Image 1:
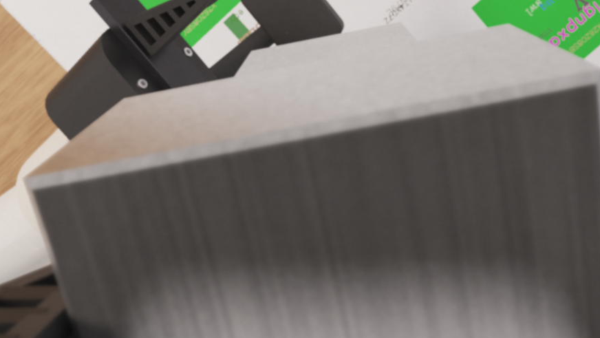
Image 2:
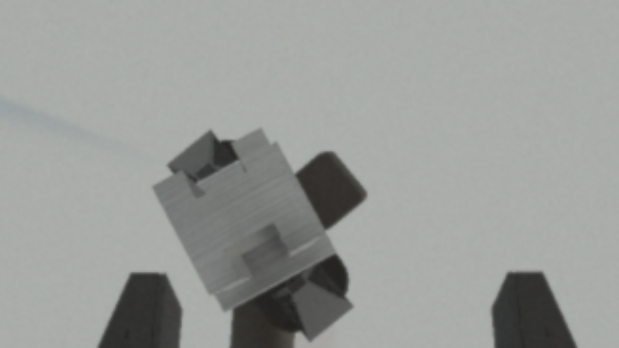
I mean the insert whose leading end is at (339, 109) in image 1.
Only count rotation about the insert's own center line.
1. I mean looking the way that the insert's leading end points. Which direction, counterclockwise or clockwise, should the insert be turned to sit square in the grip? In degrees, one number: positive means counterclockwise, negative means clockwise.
-11
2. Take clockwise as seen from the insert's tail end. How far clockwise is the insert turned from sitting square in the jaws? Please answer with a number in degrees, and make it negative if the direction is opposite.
-11
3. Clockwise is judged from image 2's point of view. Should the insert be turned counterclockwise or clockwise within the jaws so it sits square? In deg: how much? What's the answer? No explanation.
11° counterclockwise
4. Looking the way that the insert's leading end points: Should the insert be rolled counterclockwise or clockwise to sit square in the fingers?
Clockwise
